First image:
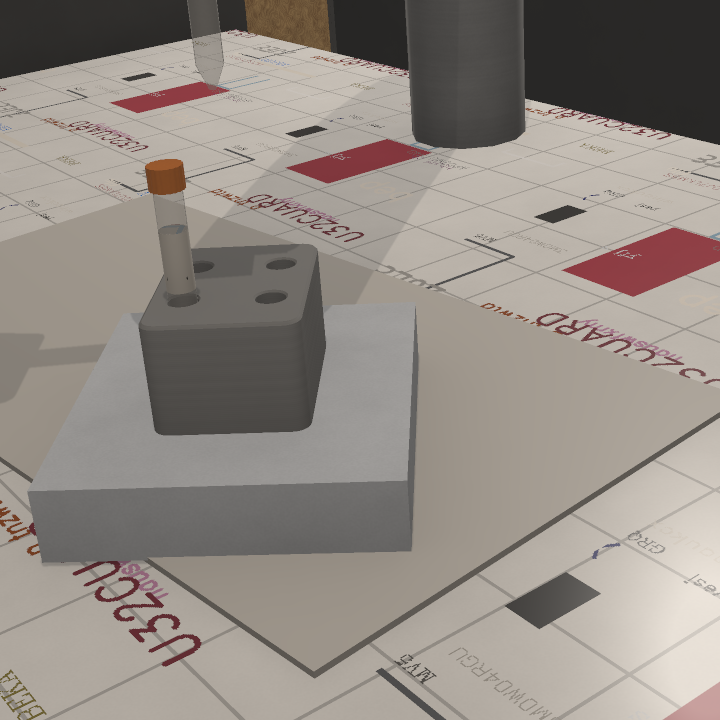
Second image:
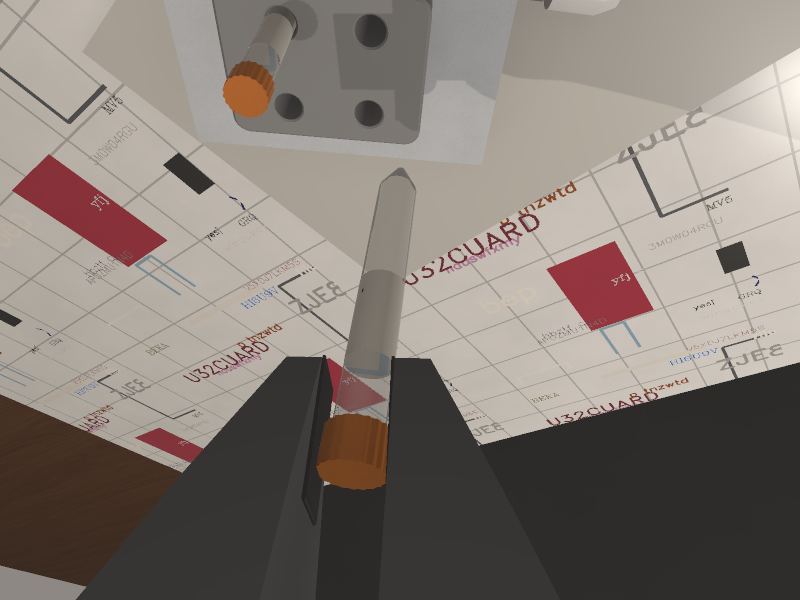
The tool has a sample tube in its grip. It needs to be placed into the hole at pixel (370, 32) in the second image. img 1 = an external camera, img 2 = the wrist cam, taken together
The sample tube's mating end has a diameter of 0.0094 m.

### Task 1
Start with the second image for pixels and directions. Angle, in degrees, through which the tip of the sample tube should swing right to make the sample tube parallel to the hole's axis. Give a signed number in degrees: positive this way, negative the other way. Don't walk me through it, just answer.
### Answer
-3
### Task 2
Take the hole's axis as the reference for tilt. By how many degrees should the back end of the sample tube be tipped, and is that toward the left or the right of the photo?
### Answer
3°, toward the right.
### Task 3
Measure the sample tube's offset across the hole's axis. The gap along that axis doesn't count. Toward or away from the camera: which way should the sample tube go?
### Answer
Toward the camera
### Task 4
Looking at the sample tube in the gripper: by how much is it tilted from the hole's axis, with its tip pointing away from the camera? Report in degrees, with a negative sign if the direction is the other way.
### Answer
0
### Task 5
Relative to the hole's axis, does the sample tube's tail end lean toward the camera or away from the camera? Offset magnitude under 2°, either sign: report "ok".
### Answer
ok
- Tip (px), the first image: (213, 89)
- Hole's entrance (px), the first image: (197, 266)
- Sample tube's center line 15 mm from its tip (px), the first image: (207, 44)
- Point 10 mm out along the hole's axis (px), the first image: (194, 239)
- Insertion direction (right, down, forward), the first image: [0.07, 0.90, 0.44]
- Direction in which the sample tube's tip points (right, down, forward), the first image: [0.07, 0.87, 0.48]
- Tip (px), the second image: (400, 171)
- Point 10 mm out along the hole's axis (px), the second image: (367, 46)
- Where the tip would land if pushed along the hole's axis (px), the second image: (409, 66)
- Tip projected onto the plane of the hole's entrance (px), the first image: (232, 251)
